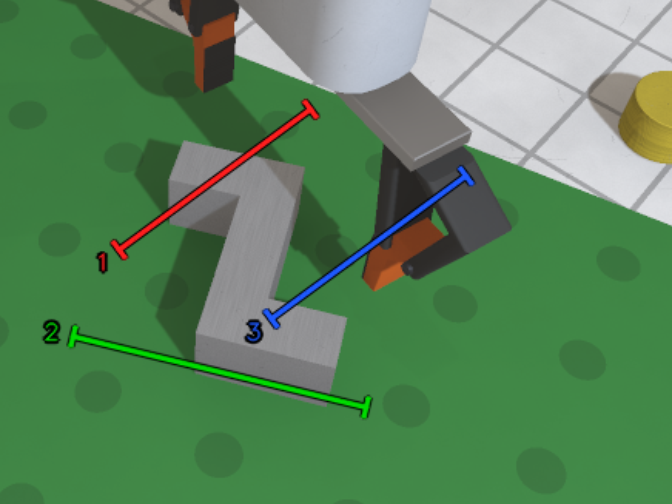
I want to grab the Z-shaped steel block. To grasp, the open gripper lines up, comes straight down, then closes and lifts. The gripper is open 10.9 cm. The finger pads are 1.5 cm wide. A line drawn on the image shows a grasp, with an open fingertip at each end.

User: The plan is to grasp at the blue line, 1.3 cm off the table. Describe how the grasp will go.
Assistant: A finger hits the Z-shaped steel block on the way in.
